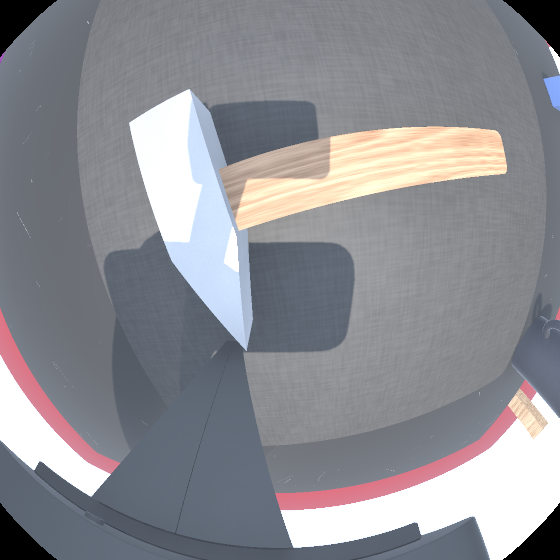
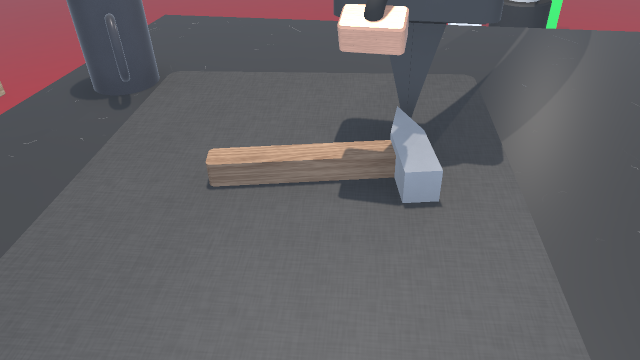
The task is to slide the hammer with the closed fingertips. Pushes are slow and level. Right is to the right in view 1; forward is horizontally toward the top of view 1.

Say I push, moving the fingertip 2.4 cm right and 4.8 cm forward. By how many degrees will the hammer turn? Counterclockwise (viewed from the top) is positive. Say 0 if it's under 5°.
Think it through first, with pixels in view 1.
The push goes from (235, 346) to (278, 260).
In view 1, it goes mostly up.
The center of mass is at (215, 197).
The push's line passes right of the center of mass.
Pushing up, right of the center of mass, turns it counterclockwise.
Answer: 27

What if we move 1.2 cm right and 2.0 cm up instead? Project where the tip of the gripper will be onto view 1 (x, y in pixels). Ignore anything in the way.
(254, 371)
